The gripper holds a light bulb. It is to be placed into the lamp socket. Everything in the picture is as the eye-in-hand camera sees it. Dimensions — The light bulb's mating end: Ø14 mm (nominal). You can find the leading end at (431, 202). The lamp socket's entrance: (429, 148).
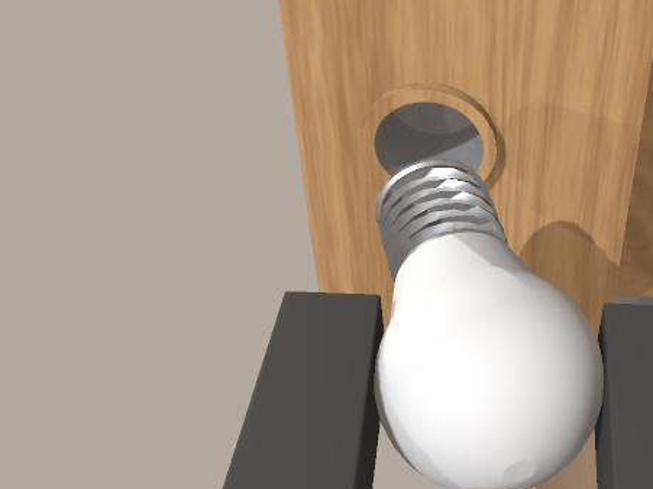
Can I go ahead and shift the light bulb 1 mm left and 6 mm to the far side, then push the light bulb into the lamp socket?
No. Tilt the light bulb's rear end 16° left, pivoting on its leading end. Then make that move, and guide it straight in.

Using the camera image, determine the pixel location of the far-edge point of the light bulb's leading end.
(426, 244)

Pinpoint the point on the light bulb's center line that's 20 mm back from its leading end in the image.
(469, 318)

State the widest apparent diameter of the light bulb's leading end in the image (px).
111

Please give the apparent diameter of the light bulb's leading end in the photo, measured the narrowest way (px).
85

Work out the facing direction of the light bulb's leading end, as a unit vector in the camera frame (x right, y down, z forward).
[-0.29, -0.70, 0.65]

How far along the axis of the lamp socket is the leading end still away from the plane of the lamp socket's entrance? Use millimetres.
18 mm

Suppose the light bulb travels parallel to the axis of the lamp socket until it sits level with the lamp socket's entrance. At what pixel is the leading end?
(441, 115)
